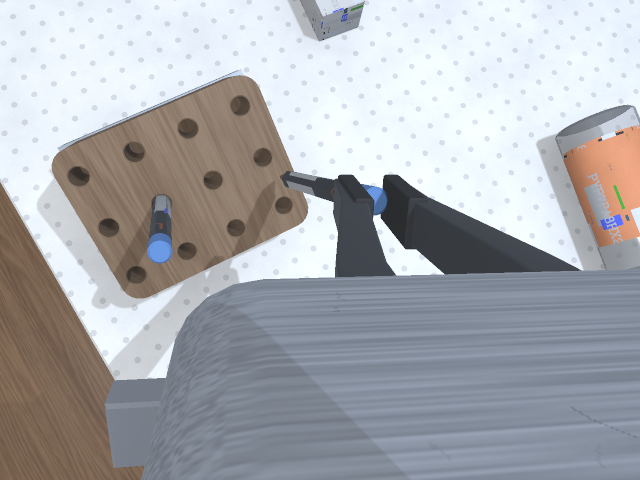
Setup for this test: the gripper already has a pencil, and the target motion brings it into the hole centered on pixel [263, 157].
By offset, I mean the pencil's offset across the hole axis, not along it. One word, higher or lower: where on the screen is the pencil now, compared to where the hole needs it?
lower
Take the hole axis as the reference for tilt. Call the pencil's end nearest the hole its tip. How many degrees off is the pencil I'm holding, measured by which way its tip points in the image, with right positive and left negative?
-2.0°
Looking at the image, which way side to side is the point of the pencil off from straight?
Left
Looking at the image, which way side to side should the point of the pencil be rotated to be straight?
Right
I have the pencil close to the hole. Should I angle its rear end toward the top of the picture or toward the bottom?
Bottom
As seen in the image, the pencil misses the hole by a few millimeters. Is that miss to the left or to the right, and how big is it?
To the right, 8.4 mm
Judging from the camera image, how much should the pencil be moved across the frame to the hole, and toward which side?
8.4 mm toward the left
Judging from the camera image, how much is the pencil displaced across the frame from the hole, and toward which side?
8.4 mm toward the right
